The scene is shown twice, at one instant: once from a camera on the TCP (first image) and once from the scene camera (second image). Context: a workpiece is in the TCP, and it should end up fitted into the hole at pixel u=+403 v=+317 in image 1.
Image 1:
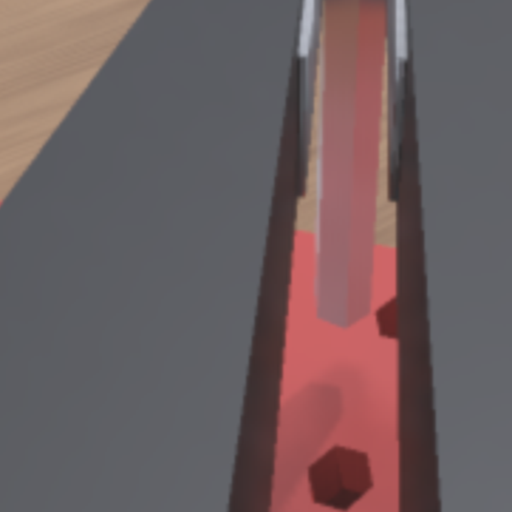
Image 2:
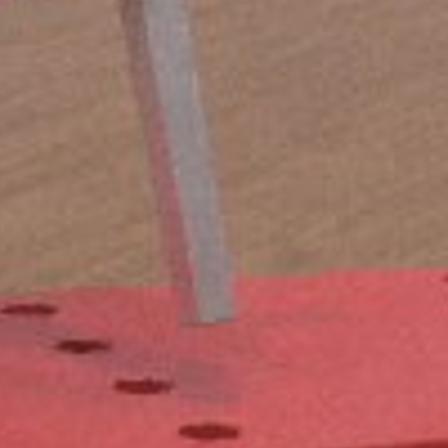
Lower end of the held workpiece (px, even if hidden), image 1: (342, 305)
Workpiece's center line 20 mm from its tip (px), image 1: (346, 185)
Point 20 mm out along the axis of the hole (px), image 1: (386, 202)
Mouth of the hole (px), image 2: (209, 432)
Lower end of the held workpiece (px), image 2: (207, 318)
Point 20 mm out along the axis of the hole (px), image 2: (208, 268)
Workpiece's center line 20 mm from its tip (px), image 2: (179, 160)
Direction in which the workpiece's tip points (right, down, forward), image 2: [0.13, 0.93, 0.36]
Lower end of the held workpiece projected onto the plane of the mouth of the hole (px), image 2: (207, 410)
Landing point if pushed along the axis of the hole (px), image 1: (353, 372)

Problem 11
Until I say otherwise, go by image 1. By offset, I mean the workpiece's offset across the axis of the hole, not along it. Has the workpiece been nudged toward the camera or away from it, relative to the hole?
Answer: Toward it

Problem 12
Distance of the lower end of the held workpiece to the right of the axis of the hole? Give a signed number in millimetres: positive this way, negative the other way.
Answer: -7.9

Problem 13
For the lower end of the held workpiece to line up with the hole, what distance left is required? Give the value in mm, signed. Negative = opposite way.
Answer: -7.9

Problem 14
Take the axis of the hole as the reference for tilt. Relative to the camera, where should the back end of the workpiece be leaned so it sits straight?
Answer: Away from the camera

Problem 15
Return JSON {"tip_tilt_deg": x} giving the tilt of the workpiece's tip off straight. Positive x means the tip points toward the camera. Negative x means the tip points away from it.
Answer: {"tip_tilt_deg": -5.0}

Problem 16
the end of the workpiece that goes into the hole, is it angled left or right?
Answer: left

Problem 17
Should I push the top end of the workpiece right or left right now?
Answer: Left
